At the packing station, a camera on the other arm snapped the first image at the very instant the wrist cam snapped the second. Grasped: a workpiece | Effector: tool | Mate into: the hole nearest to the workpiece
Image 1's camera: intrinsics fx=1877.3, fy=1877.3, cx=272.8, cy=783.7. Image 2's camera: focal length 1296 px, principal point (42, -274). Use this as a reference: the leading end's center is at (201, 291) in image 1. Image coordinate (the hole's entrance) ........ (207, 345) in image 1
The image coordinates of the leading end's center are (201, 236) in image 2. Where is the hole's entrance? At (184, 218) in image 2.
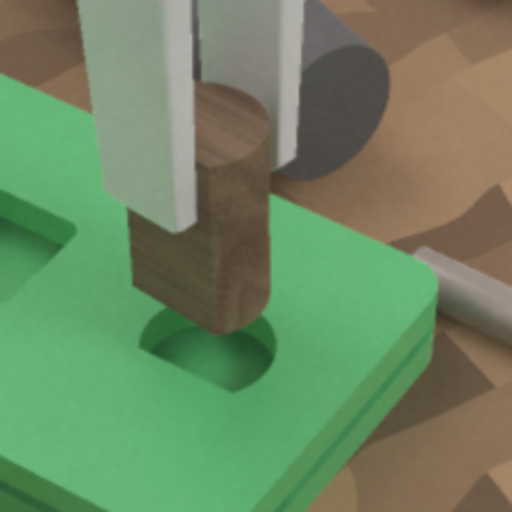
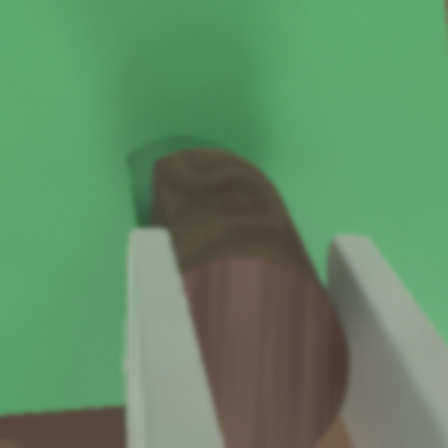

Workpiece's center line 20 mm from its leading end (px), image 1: (196, 191)
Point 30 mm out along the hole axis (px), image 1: (201, 210)
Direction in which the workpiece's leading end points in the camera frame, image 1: [0.00, 0.61, 0.79]
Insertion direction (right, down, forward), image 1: [0.00, 0.53, 0.85]
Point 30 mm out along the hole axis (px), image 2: (195, 341)
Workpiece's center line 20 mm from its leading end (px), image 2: (223, 310)
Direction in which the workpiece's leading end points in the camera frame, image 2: [-0.01, -0.04, 1.00]
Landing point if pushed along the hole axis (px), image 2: (197, 201)
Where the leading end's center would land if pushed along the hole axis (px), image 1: (203, 333)
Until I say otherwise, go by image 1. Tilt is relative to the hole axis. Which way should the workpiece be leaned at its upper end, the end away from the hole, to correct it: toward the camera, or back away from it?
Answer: Toward the camera
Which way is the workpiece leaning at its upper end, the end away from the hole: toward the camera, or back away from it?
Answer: Back away from it
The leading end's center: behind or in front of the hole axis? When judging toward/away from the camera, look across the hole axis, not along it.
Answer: Behind
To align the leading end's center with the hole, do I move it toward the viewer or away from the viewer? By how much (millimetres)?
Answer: Toward, 3 mm
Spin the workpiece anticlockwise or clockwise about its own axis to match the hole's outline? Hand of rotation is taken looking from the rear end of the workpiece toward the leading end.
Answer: Anticlockwise
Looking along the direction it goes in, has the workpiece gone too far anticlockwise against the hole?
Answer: No
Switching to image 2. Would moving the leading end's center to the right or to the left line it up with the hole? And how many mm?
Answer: Left, 2 mm
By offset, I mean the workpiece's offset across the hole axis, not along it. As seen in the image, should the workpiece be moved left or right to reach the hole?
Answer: Left
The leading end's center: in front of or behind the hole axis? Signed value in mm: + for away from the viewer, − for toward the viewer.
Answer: -2
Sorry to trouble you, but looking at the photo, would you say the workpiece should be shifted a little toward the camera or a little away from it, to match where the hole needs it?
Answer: away
